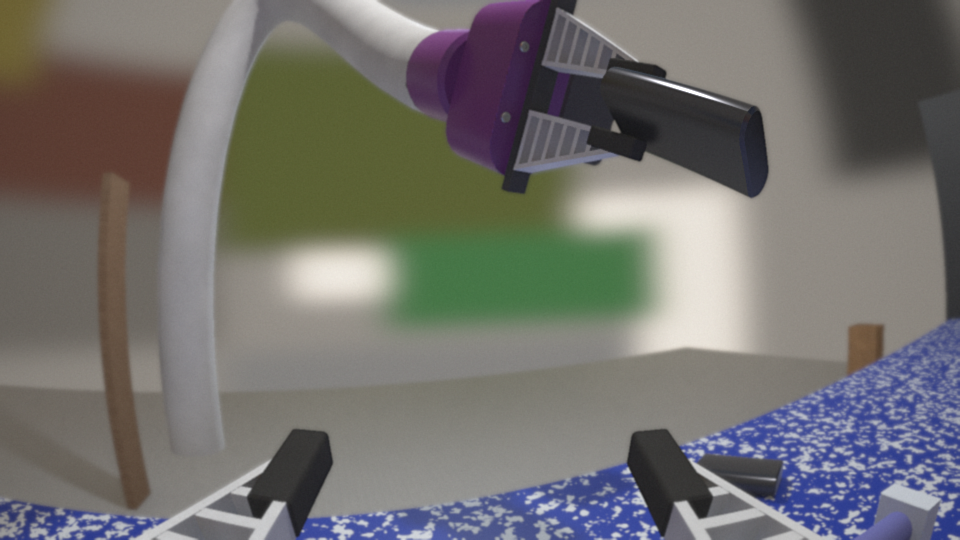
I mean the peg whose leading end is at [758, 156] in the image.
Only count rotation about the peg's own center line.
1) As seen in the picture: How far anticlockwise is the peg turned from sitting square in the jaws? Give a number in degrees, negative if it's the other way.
-32
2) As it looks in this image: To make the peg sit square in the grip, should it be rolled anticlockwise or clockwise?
anticlockwise
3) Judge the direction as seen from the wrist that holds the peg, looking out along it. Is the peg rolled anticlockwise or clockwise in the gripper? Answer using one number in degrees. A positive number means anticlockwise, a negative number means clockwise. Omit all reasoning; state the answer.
32
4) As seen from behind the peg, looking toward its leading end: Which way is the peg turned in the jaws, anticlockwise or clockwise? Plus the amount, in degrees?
anticlockwise, 32°
